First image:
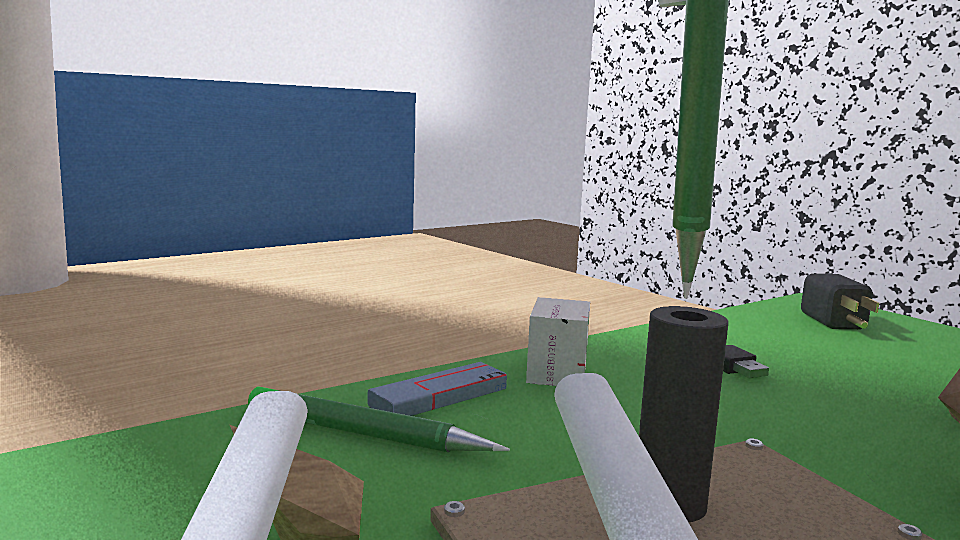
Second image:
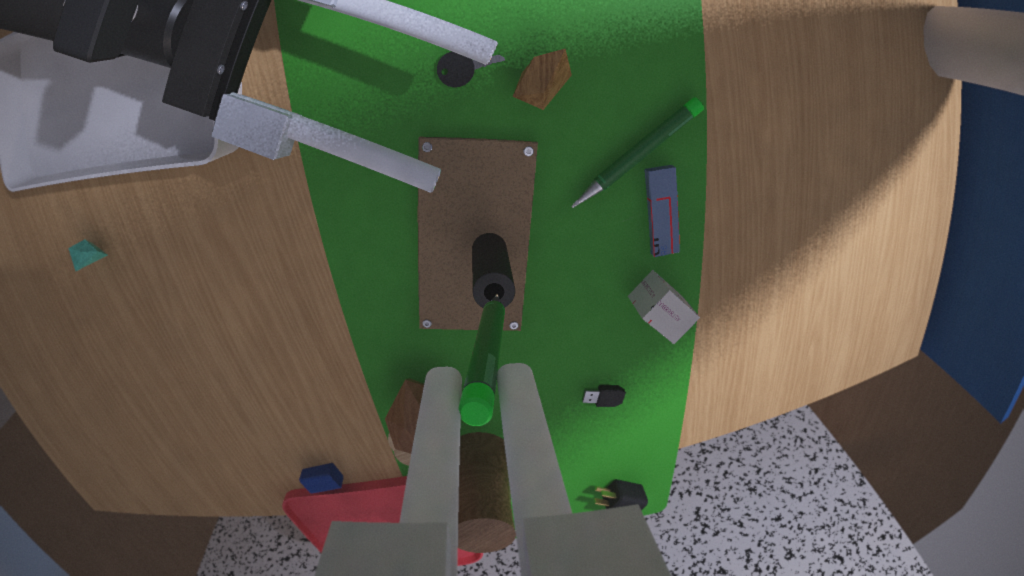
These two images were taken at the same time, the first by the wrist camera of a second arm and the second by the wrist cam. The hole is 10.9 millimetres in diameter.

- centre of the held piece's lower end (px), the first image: (685, 298)
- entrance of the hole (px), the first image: (688, 315)
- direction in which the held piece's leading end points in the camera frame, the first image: [0.04, 0.93, 0.37]
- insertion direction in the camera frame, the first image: [-0.04, 0.98, 0.20]
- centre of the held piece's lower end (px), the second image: (497, 295)
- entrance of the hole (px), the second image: (494, 292)
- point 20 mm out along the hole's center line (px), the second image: (496, 310)
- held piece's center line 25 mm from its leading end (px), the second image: (493, 312)
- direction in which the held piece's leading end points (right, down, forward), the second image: [0.03, -0.30, 0.95]
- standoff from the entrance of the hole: 5 mm
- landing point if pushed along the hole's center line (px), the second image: (496, 291)
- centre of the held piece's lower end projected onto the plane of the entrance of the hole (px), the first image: (684, 315)
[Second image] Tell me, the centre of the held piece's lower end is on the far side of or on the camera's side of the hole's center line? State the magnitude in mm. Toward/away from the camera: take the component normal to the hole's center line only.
1 mm to the camera's side
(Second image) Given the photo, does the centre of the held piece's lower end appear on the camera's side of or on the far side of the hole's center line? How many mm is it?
1 mm to the camera's side
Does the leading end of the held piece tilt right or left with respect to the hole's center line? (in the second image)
right
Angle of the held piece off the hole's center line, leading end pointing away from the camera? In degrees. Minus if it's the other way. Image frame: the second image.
10
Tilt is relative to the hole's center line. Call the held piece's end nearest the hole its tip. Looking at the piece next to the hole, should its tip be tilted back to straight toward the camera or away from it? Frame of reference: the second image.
Its tip should be tilted back toward the camera.
